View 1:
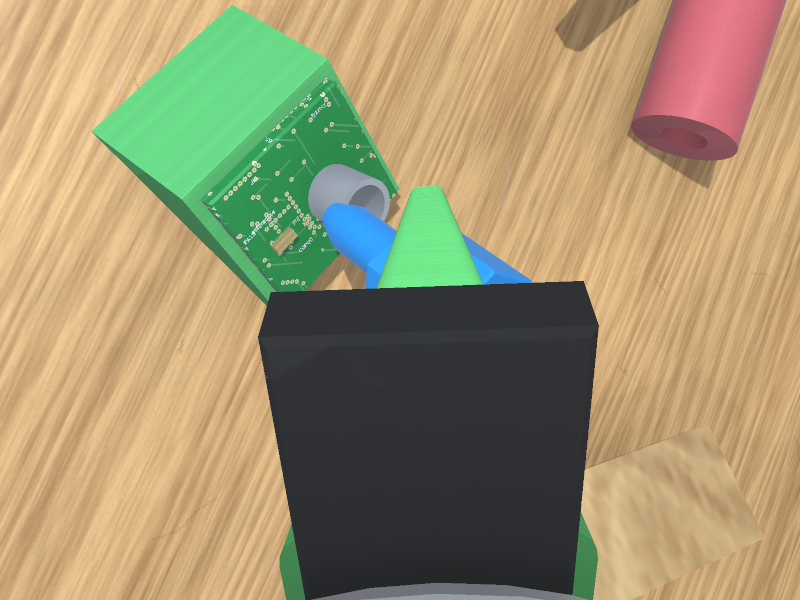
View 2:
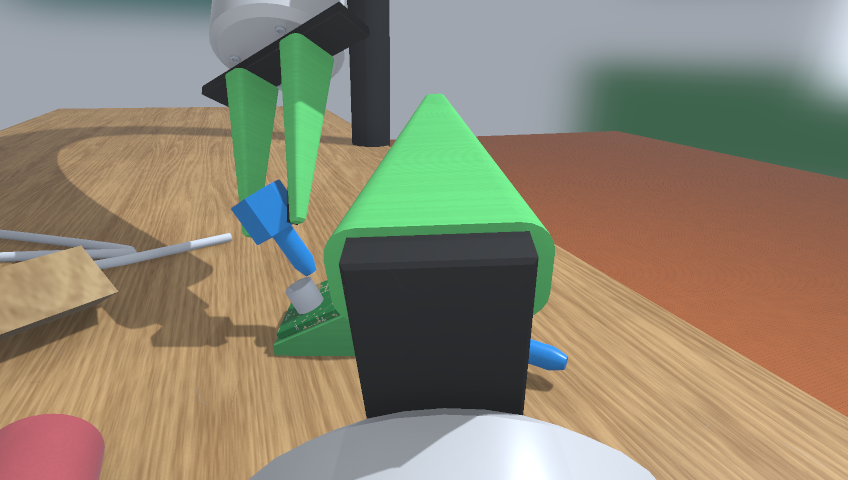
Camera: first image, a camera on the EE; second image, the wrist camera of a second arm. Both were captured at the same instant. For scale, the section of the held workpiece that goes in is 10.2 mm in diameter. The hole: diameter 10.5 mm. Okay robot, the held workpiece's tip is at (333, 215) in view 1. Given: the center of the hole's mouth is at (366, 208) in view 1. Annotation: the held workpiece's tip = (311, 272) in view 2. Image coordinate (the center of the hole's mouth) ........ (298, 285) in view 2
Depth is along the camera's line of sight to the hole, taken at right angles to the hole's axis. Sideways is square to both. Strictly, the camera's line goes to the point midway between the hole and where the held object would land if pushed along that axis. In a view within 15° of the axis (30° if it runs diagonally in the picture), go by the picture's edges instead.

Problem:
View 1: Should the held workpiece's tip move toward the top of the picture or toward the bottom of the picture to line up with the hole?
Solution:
up
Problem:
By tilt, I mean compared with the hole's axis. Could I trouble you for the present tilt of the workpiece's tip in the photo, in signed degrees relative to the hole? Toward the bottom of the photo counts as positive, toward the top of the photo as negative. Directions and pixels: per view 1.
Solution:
-8°
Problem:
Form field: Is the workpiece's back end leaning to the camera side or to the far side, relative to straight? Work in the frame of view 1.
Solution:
The back end leans 4° to the far side.
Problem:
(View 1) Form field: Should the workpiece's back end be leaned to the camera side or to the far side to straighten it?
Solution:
The back end should be leaned 4° to the camera side.
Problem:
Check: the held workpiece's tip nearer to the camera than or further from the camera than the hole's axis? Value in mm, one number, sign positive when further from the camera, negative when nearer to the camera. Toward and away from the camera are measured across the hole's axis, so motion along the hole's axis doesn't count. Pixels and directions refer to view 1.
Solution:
-8.0
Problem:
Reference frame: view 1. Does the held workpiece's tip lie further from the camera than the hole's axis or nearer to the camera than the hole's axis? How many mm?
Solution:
8.0 mm nearer
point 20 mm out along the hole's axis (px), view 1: (430, 239)
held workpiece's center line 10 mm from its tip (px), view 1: (363, 238)
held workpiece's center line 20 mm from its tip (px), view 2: (286, 237)
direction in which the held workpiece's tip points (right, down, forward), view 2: [0.51, 0.82, 0.24]
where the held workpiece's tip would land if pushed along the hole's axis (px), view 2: (311, 273)
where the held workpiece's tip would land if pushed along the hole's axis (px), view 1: (332, 214)
